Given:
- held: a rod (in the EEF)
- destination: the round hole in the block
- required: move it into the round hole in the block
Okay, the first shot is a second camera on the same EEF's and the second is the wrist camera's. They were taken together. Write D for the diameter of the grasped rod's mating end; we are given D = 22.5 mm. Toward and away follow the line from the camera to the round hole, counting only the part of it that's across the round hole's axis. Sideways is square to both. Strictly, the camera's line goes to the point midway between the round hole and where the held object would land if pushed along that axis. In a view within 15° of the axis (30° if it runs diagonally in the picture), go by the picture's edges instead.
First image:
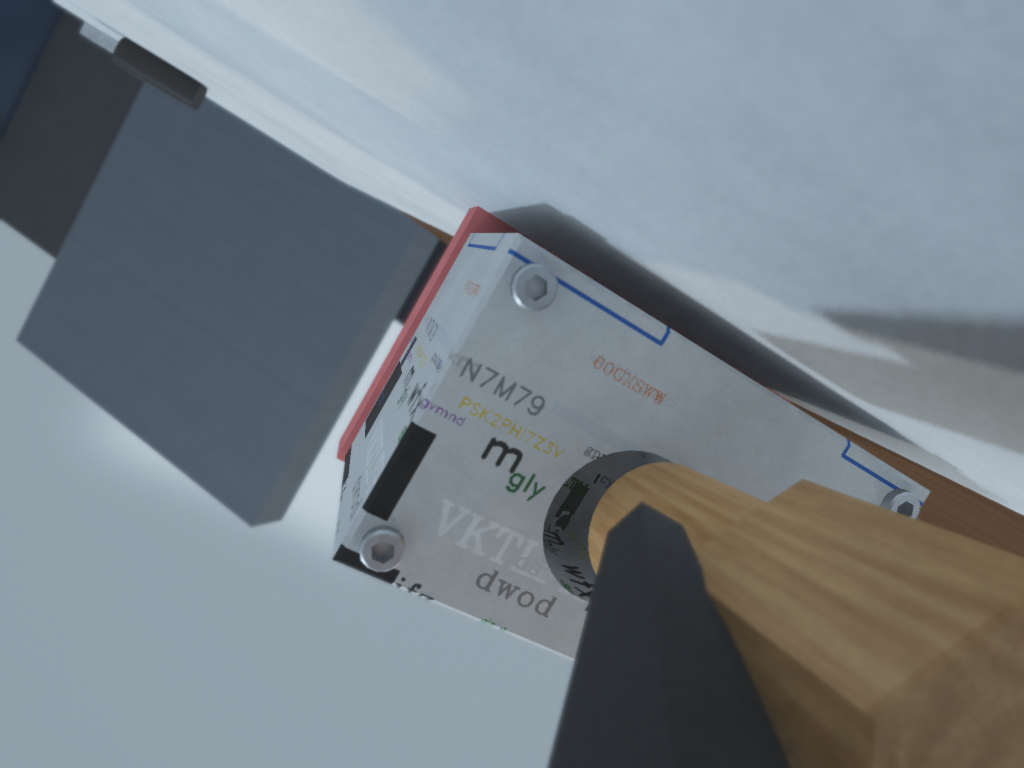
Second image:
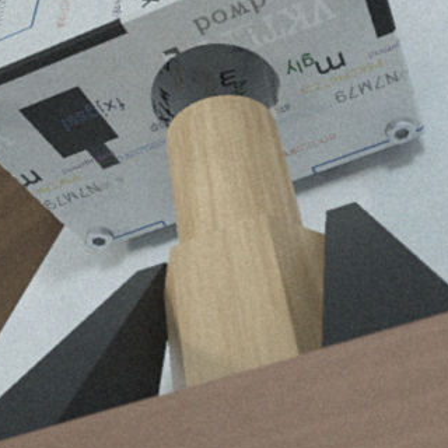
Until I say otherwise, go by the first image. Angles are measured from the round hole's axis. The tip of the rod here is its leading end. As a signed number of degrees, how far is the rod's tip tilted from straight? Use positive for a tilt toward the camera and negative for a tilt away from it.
-4°

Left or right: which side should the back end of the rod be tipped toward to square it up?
Left

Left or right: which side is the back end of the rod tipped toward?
Right

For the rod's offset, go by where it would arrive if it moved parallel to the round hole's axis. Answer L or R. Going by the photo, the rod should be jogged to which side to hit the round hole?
L
